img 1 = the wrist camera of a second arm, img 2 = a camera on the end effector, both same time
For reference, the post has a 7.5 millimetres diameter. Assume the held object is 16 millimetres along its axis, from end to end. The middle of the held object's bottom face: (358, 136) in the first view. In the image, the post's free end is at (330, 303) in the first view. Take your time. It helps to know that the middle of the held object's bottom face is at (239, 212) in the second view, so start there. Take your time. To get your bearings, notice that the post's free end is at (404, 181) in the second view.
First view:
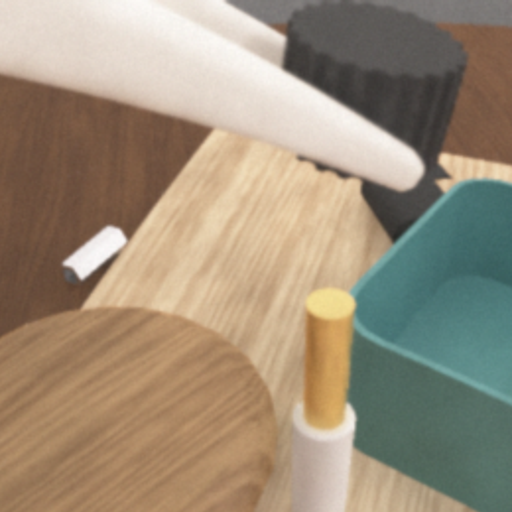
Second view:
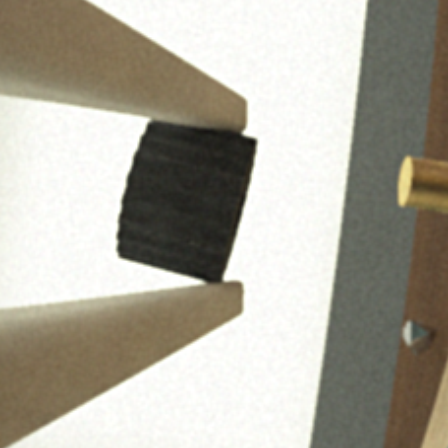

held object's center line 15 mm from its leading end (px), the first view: (377, 44)
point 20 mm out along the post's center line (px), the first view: (335, 190)
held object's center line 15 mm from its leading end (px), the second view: (147, 188)
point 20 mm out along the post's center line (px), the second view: (276, 162)
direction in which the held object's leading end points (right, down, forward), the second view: [0.96, 0.25, -0.09]
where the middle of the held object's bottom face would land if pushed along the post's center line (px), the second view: (391, 233)
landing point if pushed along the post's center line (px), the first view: (350, 271)
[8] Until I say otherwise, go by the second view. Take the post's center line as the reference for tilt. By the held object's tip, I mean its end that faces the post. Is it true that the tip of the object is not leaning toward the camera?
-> No
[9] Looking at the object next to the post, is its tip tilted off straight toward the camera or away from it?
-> Its tip is tilted off toward the camera.
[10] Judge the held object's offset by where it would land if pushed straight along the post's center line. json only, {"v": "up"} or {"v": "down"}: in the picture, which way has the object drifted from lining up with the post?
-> {"v": "down"}
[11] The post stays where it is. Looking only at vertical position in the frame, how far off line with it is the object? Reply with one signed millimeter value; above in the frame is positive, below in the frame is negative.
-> -8.3 mm
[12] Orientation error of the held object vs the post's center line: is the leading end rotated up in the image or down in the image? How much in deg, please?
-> down, 7 degrees
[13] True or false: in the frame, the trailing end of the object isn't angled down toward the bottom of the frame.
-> True
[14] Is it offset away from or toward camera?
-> Away
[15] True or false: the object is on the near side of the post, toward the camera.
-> False
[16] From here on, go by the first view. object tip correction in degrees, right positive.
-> 8
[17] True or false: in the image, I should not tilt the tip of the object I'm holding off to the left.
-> True
